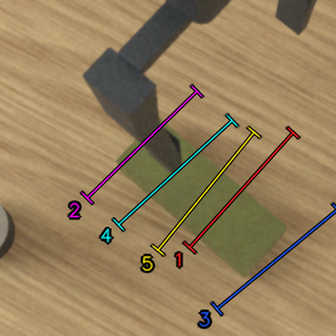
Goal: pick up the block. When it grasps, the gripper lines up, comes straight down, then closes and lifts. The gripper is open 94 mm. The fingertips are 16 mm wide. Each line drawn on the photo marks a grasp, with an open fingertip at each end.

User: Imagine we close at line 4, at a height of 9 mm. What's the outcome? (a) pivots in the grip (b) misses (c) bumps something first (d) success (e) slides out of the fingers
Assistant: d
